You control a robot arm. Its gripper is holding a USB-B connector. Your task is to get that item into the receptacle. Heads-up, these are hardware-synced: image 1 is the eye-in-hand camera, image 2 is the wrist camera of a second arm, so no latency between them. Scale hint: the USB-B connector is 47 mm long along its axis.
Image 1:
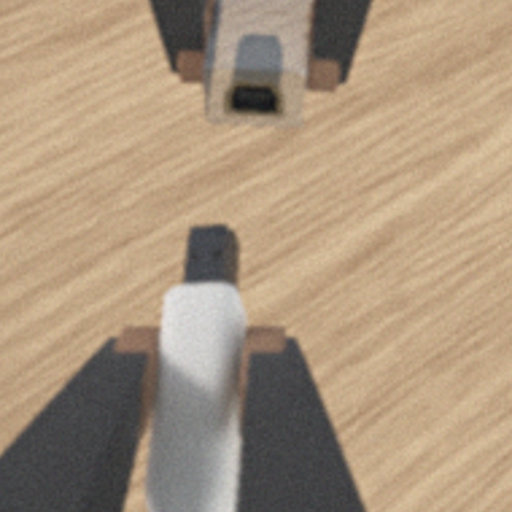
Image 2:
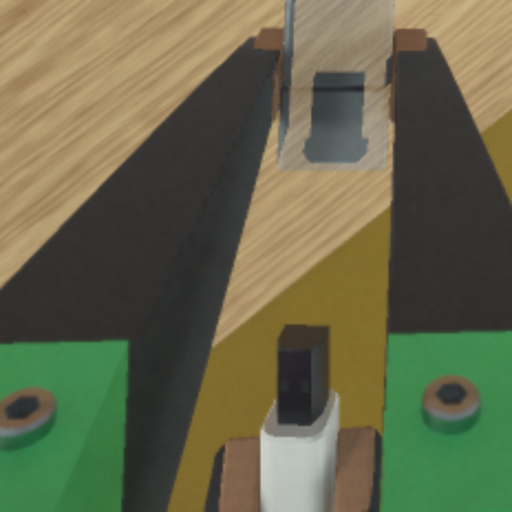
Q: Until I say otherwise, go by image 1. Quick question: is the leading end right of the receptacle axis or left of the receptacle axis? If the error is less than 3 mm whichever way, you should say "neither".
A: Left
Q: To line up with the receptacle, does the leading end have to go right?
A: Yes
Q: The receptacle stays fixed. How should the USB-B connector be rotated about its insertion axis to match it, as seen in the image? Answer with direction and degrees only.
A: clockwise 10.0 degrees
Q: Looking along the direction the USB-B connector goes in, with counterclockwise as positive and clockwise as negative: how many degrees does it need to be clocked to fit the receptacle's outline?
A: -10.0°
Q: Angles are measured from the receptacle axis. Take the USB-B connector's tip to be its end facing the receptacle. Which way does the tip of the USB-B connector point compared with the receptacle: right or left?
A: Left
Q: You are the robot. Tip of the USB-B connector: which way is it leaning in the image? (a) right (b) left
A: b
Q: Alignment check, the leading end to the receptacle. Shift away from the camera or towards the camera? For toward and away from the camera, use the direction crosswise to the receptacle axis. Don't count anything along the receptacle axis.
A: Away
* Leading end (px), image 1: (212, 235)
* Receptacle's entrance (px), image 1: (254, 98)
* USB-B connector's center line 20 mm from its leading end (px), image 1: (202, 352)
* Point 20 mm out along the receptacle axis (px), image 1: (243, 193)
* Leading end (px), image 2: (301, 336)
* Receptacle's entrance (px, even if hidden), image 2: (335, 149)
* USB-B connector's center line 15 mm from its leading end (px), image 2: (300, 429)
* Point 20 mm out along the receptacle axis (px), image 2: (329, 267)
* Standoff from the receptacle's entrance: 30.0 mm
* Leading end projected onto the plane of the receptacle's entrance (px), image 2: (310, 156)
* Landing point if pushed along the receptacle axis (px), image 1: (232, 88)
